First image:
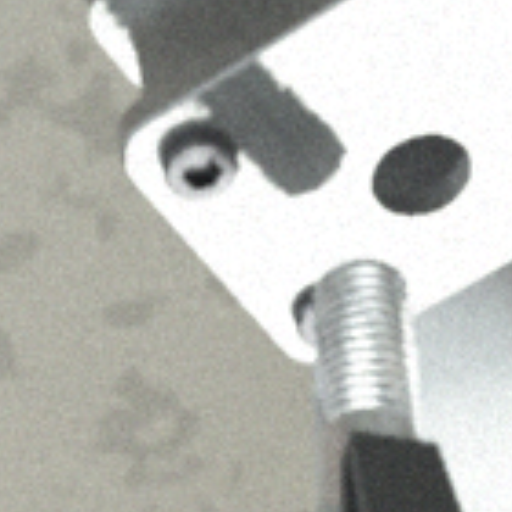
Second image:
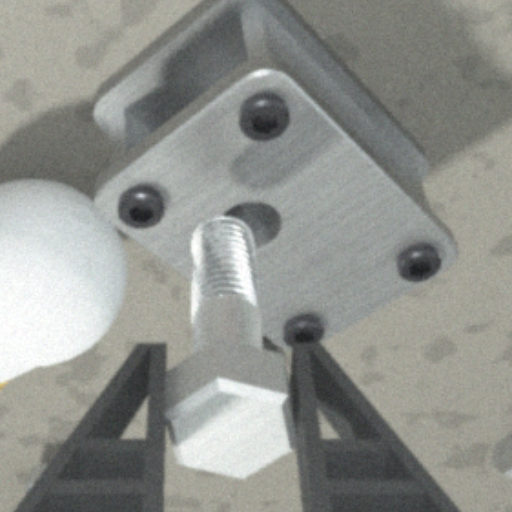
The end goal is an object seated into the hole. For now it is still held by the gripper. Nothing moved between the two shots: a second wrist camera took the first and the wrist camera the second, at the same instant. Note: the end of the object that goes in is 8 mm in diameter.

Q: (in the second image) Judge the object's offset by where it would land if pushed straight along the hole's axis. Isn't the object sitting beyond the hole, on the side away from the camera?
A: No

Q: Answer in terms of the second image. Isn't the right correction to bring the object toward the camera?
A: No

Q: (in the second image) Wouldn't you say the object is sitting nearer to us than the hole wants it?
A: Yes

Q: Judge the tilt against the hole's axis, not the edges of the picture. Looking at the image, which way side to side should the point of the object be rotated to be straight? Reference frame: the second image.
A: Left

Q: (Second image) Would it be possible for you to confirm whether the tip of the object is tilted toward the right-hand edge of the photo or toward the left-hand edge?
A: It is tilted toward the right-hand edge.

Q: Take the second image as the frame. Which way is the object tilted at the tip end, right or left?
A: Right

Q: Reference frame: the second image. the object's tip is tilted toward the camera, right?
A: no

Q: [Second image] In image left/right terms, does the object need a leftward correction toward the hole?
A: No

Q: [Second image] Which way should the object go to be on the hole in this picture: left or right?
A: right

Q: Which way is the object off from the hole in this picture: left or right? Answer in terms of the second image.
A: left
